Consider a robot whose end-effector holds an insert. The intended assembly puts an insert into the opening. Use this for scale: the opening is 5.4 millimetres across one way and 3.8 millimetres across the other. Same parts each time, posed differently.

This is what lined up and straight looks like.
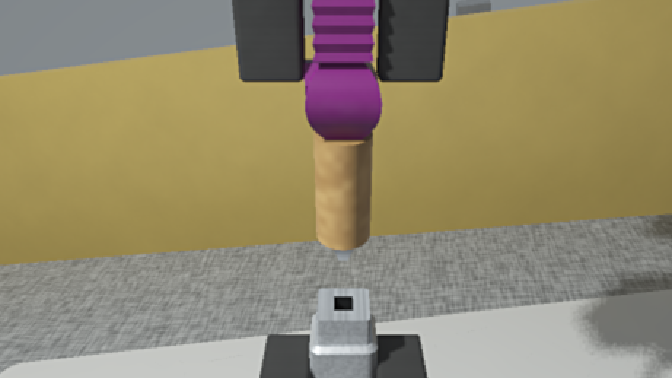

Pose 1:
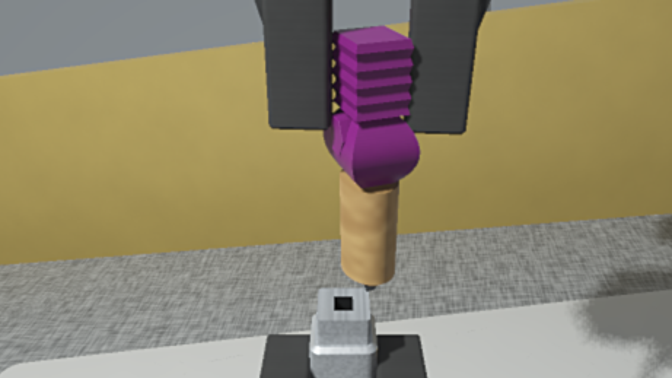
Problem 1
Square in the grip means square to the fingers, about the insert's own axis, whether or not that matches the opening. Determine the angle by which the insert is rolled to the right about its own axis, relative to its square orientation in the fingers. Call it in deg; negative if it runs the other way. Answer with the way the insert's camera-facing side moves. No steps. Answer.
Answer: +24.3
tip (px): (367, 288)
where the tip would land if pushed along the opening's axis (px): (367, 299)
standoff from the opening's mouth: 2.7 mm

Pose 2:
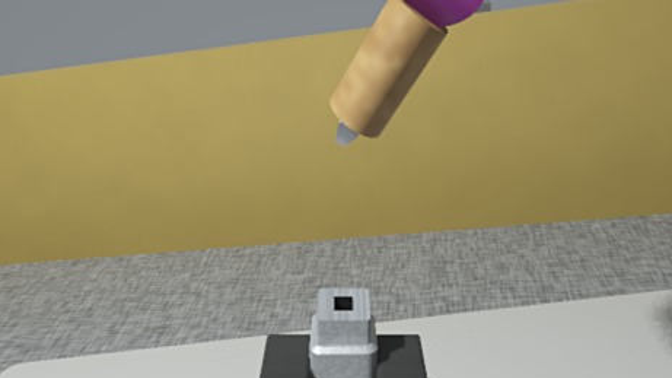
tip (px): (340, 141)
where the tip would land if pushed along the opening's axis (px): (340, 300)
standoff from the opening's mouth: 30.3 mm

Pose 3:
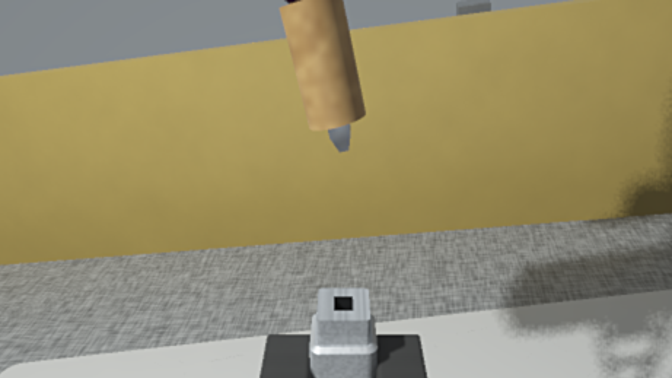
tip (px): (344, 150)
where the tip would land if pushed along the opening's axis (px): (344, 296)
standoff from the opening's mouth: 28.5 mm

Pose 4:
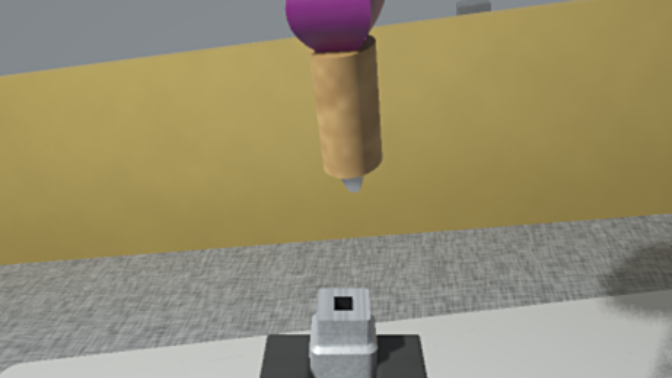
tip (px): (355, 188)
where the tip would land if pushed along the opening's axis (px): (354, 304)
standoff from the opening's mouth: 23.0 mm

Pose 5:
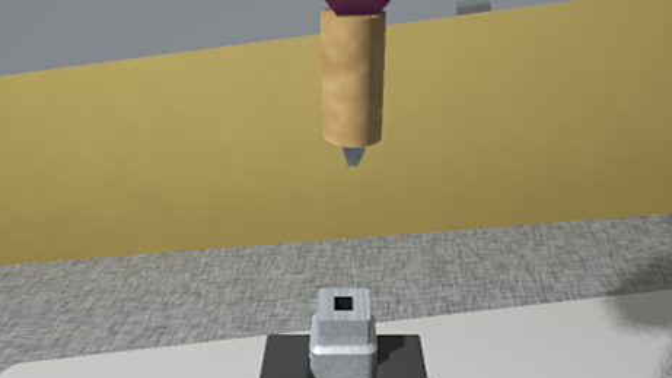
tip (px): (352, 163)
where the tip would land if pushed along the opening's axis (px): (350, 299)
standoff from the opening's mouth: 26.5 mm

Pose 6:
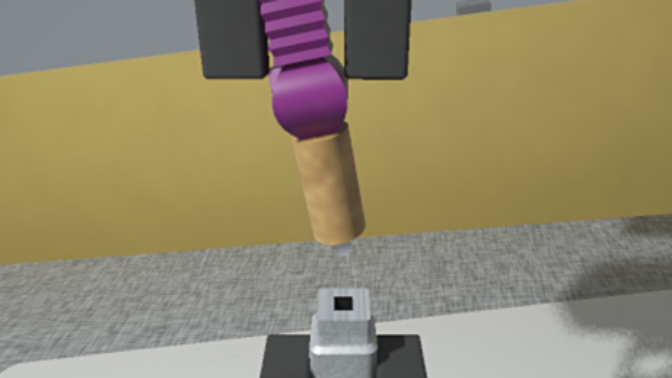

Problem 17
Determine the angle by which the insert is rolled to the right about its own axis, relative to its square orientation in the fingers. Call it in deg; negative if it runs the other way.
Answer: -0.2
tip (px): (344, 253)
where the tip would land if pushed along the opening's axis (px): (344, 299)
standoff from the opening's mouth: 10.0 mm

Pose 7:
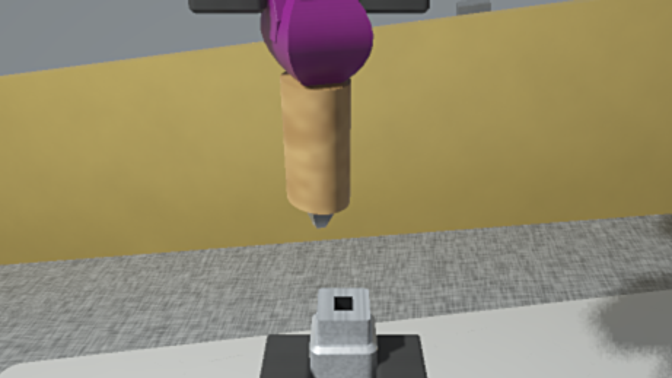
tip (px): (319, 224)
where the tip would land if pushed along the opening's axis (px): (321, 325)
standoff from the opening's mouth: 19.6 mm
